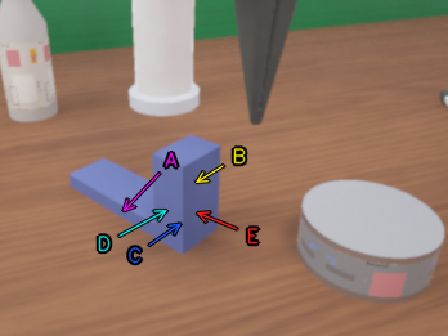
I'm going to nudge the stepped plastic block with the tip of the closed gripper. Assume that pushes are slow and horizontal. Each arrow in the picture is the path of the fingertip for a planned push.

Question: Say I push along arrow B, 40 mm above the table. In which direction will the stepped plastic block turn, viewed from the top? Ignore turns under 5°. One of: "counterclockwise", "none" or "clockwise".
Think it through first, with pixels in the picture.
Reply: The push goes from [223, 165] to [196, 181].
In the picture, it goes mostly left.
The center of mass is at [160, 193]. Projected to the push's height, it's at [159, 175].
The push's line passes below the center of mass.
Pushing left, below the center of mass, turns it clockwise.
Answer: clockwise
